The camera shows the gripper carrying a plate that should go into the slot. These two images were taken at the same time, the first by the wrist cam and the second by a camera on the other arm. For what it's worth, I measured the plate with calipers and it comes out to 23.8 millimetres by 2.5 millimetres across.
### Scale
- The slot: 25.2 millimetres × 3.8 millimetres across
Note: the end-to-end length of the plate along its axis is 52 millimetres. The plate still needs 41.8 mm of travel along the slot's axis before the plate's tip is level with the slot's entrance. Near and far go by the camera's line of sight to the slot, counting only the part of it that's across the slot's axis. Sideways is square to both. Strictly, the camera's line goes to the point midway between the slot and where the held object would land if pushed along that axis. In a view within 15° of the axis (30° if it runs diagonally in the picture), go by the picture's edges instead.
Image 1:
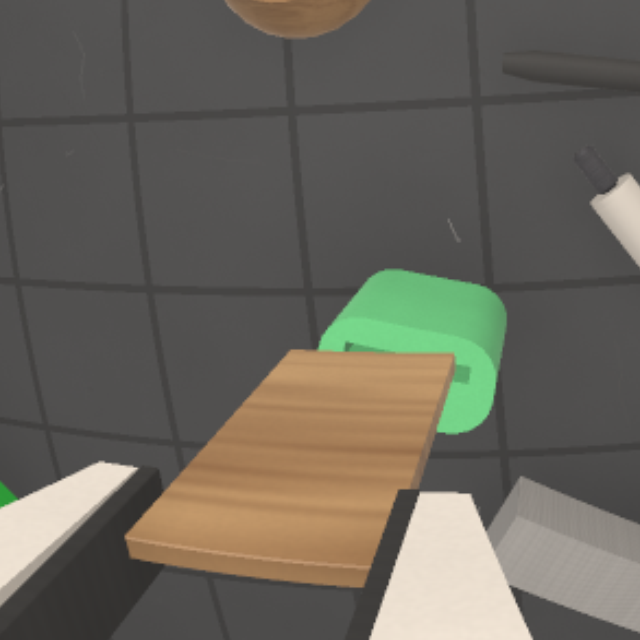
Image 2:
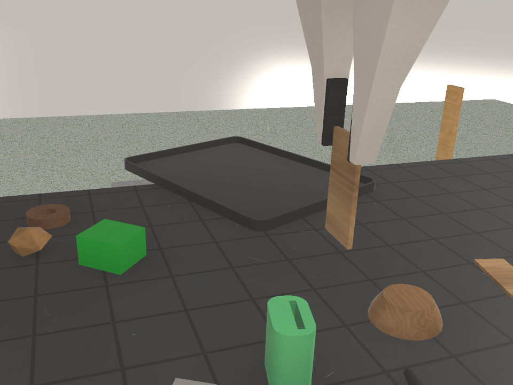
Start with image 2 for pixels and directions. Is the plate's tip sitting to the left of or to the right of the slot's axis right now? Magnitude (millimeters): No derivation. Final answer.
right, 16.8 mm
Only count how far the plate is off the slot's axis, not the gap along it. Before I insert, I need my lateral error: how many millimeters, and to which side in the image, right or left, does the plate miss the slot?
16.8 mm, right
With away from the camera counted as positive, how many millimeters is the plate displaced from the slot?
4.4 mm
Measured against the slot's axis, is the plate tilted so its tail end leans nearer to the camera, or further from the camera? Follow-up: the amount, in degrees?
0 deg
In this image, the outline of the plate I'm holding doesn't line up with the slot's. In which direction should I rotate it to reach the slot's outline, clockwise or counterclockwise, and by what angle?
Clockwise, 12°.
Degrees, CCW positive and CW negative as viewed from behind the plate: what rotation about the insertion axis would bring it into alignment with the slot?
-12°
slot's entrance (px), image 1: [406, 363]
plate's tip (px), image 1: [372, 359]
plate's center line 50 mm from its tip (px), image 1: [255, 553]
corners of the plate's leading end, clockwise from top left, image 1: [291, 348], [454, 352], [455, 368], [293, 364]
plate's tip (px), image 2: [337, 238]
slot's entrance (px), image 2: [296, 314]
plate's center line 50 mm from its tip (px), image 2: [347, 137]
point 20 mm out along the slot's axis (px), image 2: [299, 279]
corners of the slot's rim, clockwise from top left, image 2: [288, 300], [295, 300], [305, 328], [297, 329]
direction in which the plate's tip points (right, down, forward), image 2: [-0.04, 0.94, 0.35]
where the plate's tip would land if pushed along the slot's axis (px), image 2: [330, 313]
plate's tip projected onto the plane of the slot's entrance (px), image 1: [418, 281]
